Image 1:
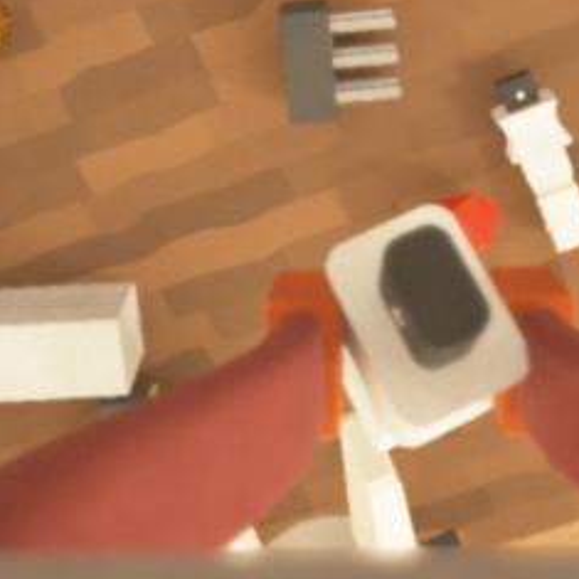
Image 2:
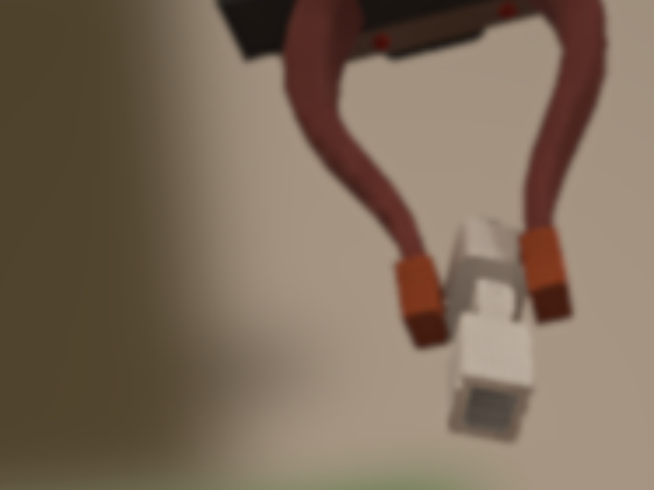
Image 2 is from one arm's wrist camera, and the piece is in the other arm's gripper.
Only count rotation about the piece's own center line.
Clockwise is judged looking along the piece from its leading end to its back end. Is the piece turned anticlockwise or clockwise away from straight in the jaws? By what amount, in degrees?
26 deg clockwise
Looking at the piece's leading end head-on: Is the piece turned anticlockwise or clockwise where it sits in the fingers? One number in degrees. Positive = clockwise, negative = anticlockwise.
26
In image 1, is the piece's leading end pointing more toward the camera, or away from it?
Away
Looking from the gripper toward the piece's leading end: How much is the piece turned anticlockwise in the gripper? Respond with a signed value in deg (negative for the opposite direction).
26
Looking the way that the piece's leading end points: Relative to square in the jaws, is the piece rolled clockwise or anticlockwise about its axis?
Anticlockwise
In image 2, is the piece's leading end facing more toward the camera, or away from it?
Toward
